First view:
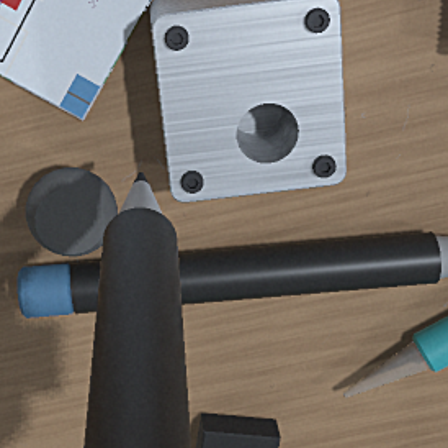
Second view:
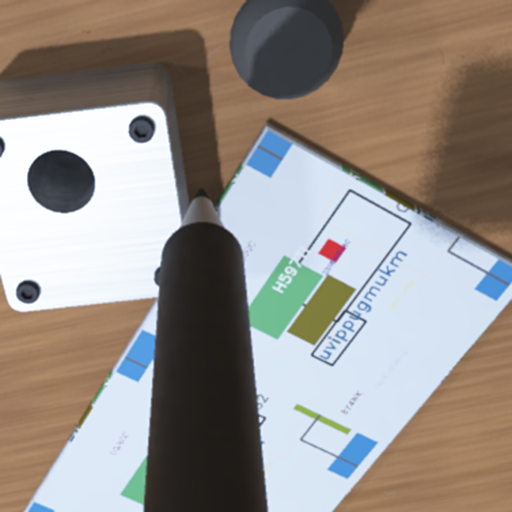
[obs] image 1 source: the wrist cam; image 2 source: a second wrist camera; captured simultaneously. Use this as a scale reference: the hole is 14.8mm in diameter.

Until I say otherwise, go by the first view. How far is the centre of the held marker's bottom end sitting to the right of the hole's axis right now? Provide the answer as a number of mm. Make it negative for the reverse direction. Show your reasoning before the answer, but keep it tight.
Leading end at (140, 175), hole at (267, 133)
Gap along the axis ≈ 15.6 mm
Pushed straight in, it lands at (140, 153)
Its miss has a component of 128.1 px to the left
Scale that way ≈ 4.24 px/mm
Offset = 128.1 / 4.24 = 30.2 mm
=> -30.2
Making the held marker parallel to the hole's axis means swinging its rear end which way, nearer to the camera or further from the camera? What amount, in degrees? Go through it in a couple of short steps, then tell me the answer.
If it were straight, the held marker would be seen about 20° from end-on
It's seen about 23° from end-on
Its rear end leans 23 - 20 = 3° further from the camera, so its leading end points nearer to the camera
=> nearer, 3 degrees
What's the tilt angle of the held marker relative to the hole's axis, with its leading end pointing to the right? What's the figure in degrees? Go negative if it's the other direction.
1
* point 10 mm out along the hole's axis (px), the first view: (273, 146)
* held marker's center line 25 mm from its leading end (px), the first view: (140, 224)
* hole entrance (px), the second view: (61, 182)
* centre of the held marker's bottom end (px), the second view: (201, 191)
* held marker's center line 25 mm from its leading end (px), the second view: (202, 243)
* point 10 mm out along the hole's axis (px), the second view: (55, 201)
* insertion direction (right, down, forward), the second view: [0.00, -0.55, 0.84]
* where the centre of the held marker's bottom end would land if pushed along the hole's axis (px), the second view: (201, 160)
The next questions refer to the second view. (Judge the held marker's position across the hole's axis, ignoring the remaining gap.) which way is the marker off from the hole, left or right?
right
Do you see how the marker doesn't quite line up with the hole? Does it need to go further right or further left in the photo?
It needs to go further left.
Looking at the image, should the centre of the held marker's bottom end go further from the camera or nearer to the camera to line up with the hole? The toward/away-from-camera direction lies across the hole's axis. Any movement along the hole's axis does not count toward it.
further
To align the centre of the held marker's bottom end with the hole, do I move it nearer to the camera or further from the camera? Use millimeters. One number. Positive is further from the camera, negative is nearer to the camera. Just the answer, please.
10.2
